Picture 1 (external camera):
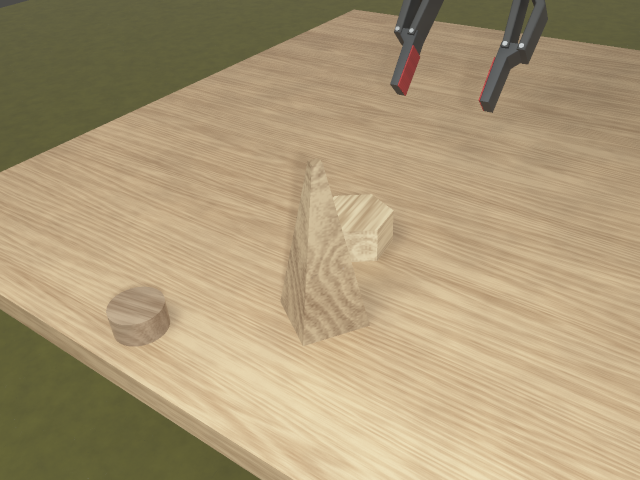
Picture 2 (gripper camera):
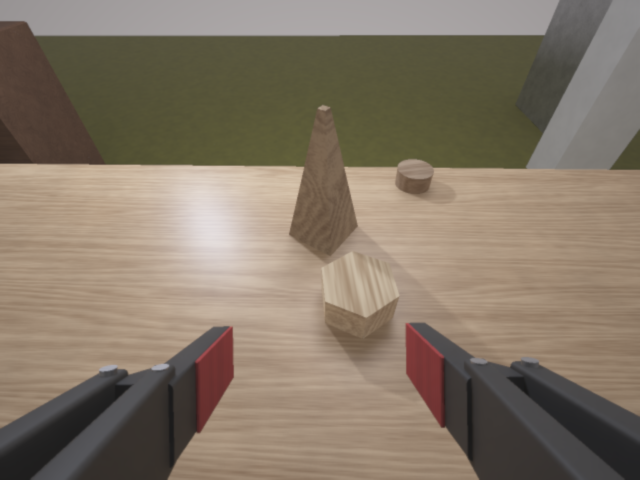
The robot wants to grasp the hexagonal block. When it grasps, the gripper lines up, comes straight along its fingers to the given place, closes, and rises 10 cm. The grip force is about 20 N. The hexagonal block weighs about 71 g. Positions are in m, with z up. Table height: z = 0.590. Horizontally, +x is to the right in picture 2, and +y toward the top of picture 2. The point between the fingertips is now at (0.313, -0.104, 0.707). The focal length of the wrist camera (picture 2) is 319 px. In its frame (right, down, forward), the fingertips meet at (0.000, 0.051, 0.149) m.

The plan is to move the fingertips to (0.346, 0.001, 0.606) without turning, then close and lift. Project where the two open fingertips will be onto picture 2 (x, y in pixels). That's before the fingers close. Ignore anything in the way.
(312, 292) and (399, 291)

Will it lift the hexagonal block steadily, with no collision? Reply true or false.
true

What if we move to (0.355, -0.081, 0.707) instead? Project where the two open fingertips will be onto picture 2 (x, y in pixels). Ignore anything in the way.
(323, 309) and (478, 306)

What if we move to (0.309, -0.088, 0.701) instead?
(232, 328) and (388, 326)
